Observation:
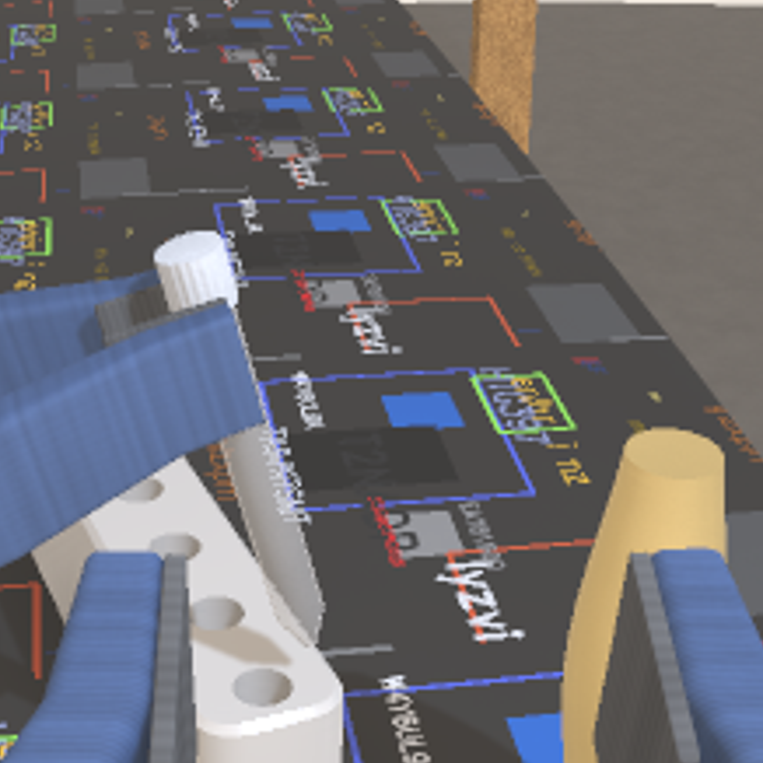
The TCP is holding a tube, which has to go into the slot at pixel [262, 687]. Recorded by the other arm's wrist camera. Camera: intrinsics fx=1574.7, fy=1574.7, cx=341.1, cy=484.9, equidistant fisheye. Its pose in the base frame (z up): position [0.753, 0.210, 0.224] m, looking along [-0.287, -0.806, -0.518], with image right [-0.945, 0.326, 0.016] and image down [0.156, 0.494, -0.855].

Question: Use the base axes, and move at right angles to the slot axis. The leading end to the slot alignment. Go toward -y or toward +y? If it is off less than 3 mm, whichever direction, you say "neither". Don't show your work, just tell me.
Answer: neither
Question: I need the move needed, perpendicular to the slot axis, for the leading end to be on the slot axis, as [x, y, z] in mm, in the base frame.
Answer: [10.8, 0.0, 0.0]
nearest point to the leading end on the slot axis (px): (262, 652)
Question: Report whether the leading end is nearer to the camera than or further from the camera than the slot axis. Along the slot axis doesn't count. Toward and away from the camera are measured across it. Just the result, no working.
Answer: further
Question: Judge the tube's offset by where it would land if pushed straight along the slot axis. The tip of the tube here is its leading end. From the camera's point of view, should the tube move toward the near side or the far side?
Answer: Toward the near side.
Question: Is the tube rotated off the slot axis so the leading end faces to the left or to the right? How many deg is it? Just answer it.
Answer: right, 14 degrees
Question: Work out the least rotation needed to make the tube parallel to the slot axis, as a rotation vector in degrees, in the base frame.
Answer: [-1, -14, 0]
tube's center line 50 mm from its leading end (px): (251, 454)
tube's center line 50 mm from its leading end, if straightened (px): (311, 440)
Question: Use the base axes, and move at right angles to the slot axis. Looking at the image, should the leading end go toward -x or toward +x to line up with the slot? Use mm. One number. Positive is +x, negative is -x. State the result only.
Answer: 10.8
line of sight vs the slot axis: 51 degrees
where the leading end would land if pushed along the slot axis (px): (309, 677)
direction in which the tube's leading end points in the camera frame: [0.22, 0.80, 0.56]
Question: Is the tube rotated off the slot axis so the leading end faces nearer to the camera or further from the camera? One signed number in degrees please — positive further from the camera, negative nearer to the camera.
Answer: 3
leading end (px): (310, 643)
